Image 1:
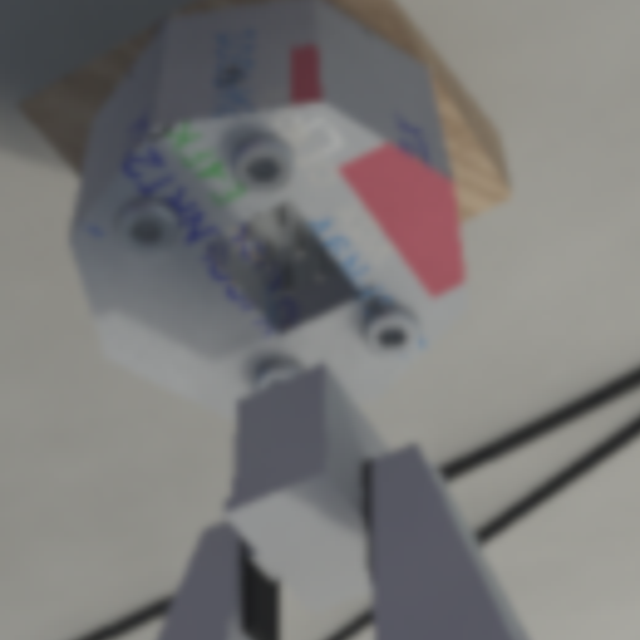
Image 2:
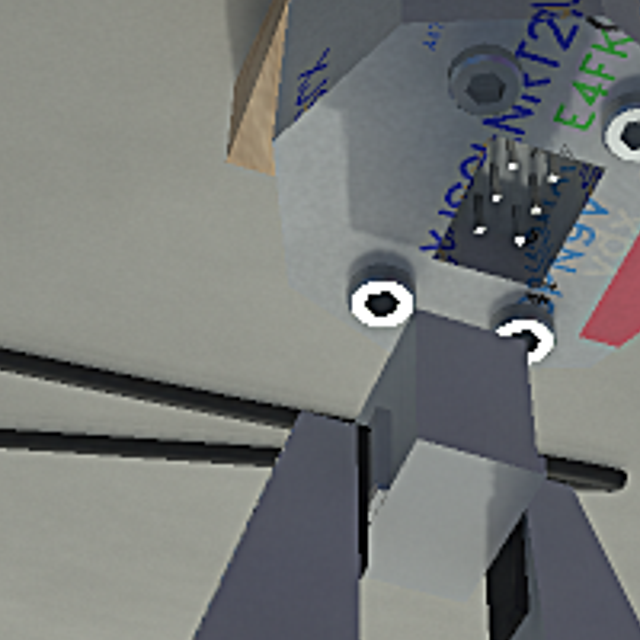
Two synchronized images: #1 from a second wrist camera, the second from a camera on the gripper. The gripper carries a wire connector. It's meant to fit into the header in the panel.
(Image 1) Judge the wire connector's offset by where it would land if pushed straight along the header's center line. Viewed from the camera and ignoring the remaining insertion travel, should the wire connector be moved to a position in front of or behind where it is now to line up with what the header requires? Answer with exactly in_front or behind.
in_front

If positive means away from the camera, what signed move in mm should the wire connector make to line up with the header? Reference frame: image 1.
-12.4 mm

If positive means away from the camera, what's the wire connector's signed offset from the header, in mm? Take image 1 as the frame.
+12.4 mm

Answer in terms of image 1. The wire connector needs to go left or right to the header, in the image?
Left
